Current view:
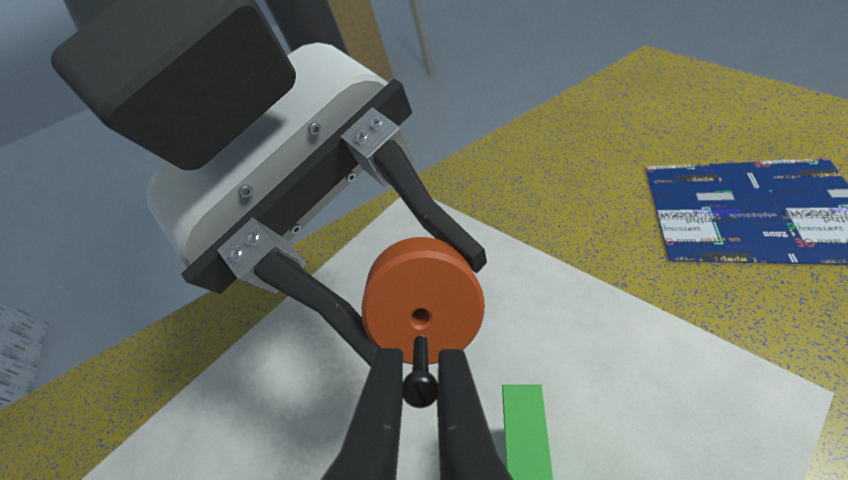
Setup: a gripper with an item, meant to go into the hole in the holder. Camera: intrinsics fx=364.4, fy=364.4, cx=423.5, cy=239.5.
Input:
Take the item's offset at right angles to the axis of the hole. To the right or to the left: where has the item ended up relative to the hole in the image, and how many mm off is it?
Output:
To the left, 0.8 mm

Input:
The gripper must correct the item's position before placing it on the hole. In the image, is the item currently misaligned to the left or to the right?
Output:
To the left

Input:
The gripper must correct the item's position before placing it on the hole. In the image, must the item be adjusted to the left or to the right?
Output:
To the right

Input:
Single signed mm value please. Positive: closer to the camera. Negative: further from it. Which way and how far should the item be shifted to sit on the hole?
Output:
1.1

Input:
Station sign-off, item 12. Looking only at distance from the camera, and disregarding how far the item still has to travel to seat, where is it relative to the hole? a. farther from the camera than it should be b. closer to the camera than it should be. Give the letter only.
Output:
a

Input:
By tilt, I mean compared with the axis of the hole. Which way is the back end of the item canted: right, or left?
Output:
It's canted left.

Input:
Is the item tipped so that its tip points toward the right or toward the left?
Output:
Its tip points toward the right.
